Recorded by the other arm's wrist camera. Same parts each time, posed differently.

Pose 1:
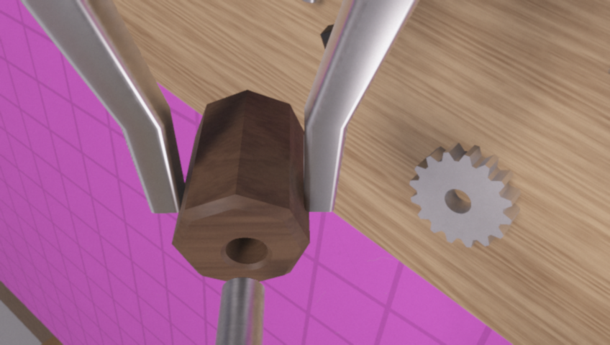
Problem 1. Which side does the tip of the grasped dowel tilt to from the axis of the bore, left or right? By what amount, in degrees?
0°
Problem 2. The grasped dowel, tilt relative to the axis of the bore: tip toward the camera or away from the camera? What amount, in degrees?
0°
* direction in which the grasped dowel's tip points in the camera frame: [-0.02, -0.68, 0.74]
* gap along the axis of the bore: 10.0 mm

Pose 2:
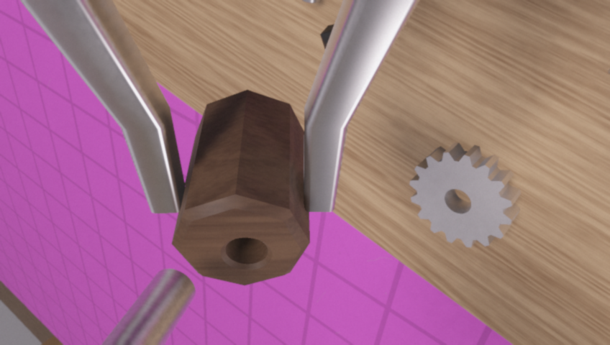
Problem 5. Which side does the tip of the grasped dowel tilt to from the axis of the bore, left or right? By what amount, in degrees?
right, 17°
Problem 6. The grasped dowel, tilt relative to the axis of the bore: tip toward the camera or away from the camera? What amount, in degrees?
away, 12°
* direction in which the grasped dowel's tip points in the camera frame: [0.23, -0.45, 0.86]
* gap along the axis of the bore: 10.7 mm
